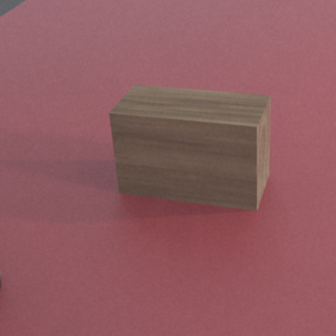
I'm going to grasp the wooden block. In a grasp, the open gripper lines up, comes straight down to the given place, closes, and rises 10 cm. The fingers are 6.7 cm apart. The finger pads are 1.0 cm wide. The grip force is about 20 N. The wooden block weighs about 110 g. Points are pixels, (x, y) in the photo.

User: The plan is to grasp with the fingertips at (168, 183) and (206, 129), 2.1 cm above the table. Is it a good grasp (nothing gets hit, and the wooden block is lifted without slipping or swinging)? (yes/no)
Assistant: yes
